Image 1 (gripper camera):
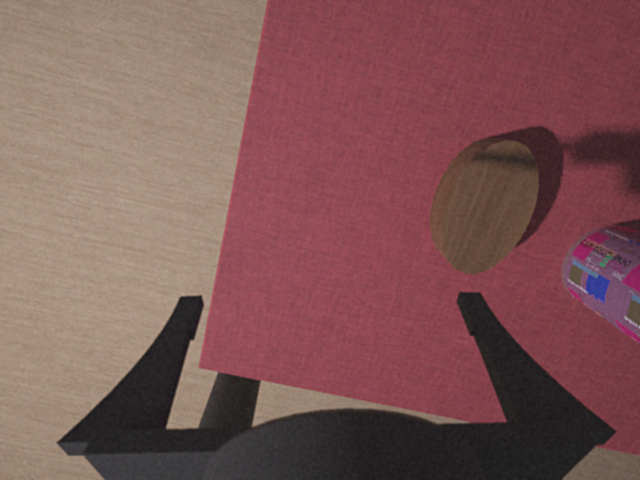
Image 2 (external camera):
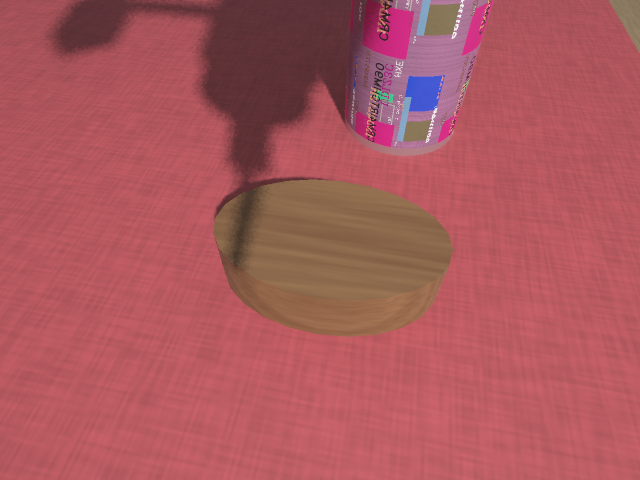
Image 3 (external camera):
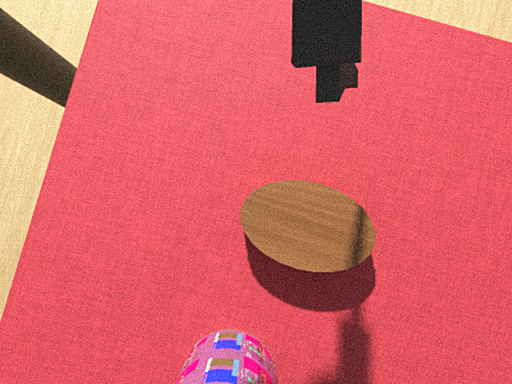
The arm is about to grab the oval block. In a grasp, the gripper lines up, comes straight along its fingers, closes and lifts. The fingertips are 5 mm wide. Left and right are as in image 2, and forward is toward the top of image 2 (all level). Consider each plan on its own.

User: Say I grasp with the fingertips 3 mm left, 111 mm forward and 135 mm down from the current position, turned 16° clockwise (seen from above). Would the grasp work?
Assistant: Yes.

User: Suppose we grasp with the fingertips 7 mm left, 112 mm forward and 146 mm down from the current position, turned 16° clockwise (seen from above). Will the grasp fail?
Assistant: No.

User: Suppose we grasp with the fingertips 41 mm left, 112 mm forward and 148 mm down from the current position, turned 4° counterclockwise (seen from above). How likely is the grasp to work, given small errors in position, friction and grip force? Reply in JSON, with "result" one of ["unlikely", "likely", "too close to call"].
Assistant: {"result": "too close to call"}

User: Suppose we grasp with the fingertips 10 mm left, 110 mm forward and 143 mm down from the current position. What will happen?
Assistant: It's held firmly, and lifts cleanly.

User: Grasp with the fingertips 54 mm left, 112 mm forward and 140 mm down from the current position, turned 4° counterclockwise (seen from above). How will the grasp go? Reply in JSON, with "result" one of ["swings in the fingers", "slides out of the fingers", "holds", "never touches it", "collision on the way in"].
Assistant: {"result": "slides out of the fingers"}

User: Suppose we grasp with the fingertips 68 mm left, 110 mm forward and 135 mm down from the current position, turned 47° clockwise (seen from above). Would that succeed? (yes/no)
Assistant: no
